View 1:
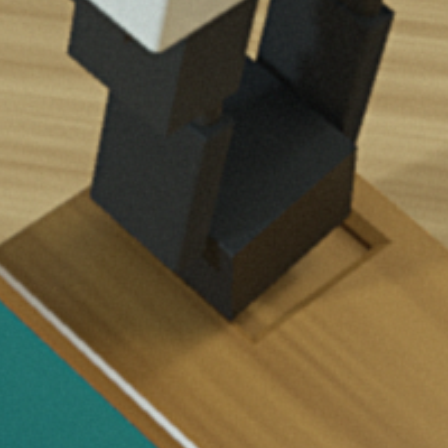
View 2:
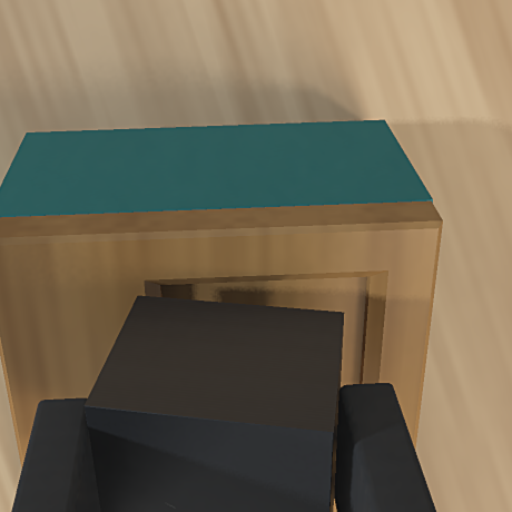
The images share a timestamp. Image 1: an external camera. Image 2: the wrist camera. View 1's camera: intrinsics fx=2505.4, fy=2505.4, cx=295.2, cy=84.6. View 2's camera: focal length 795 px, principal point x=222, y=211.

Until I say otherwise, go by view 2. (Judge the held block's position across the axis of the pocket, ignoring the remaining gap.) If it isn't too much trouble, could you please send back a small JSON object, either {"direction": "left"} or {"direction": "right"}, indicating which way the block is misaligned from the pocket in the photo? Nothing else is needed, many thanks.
{"direction": "left"}

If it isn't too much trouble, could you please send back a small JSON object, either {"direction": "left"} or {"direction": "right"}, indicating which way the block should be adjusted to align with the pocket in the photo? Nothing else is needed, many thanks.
{"direction": "right"}

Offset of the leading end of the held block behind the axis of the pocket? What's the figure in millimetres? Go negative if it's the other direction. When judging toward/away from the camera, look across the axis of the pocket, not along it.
-2.3

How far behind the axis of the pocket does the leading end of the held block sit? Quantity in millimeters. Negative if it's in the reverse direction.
-2.3

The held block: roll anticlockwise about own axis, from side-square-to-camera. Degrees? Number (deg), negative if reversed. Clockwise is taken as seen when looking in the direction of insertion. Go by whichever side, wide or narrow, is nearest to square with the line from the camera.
+12

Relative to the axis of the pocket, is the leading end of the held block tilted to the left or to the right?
right

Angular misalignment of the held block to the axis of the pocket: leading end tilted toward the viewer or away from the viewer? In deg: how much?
0°
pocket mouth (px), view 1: x=251, y=228
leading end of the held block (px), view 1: x=231, y=215
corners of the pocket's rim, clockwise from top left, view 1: x=126, y=217, x=250, y=133, x=375, y=240, x=253, y=330
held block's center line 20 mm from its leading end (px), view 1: x=232, y=150
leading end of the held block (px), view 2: x=240, y=384
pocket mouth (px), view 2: x=266, y=372
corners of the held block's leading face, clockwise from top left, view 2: x=137, y=295, x=344, y=311, x=336, y=466, x=153, y=445
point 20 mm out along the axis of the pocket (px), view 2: x=280, y=477
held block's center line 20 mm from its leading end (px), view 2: x=212, y=498
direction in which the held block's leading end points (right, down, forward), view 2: [0.18, -0.48, 0.86]
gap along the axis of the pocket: 4.7 mm
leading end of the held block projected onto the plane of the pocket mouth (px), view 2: x=239, y=362
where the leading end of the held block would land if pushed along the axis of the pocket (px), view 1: x=226, y=233
